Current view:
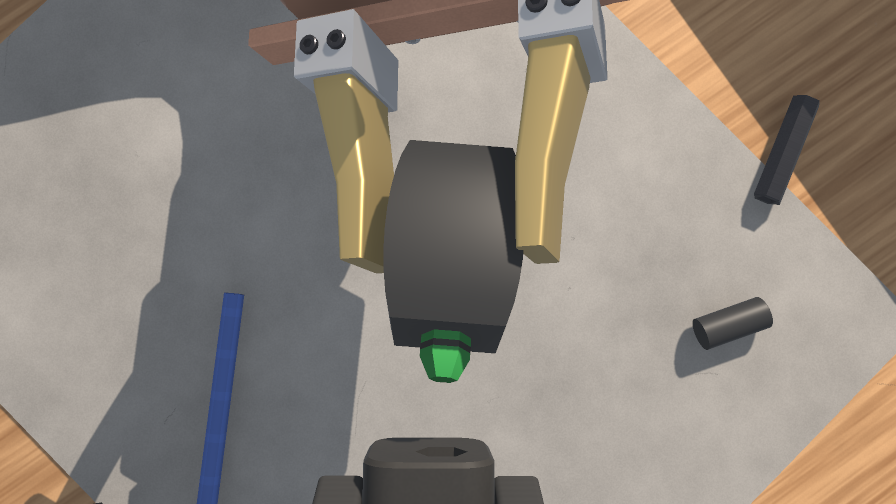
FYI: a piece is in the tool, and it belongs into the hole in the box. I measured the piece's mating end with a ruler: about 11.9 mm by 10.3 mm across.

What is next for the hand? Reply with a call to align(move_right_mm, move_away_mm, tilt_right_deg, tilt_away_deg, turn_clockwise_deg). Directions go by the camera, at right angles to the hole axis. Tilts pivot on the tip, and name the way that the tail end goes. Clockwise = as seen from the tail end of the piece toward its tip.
align(-0.2, -0.3, -4, -18, 0)
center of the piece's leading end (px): (443, 379)
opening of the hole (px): (441, 451)
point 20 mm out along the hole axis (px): (442, 363)
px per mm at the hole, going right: 4.4
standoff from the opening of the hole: 16 mm
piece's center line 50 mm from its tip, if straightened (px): (444, 167)
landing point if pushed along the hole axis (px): (442, 451)
